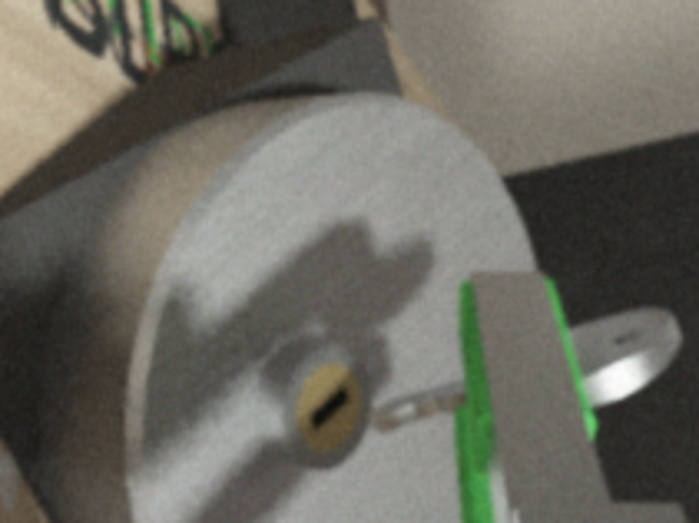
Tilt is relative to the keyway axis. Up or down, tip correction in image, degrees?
Up 21°
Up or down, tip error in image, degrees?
Down 21°
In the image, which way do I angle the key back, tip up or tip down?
Tip up
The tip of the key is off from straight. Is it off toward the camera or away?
toward
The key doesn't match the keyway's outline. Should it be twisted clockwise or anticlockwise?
anticlockwise
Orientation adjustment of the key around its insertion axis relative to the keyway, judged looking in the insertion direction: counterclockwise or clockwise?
counterclockwise
